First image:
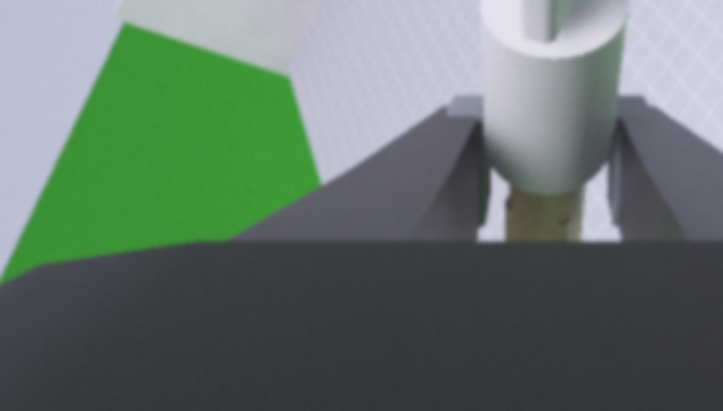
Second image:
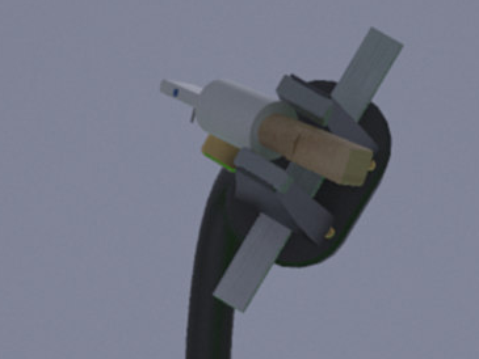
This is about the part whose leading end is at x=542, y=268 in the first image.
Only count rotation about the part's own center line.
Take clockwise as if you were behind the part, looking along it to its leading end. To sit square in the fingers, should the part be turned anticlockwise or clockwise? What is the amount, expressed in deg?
Anticlockwise, 19°
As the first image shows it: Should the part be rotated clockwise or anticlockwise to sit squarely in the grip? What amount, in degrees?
Anticlockwise, 19°
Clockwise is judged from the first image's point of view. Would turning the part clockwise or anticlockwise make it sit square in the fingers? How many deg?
Anticlockwise, 19°
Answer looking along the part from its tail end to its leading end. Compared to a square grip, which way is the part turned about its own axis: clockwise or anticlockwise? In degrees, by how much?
Clockwise, 19°
